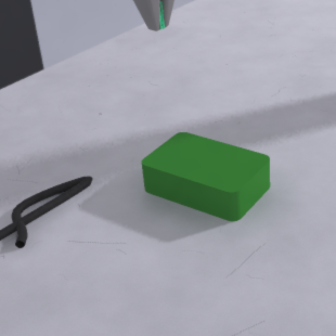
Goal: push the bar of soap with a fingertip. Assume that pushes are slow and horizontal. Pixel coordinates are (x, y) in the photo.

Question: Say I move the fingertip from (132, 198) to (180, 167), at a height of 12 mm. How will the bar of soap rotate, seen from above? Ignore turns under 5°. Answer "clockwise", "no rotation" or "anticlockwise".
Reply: clockwise

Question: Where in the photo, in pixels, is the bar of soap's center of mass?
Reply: (206, 173)

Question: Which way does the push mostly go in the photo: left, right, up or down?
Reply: right
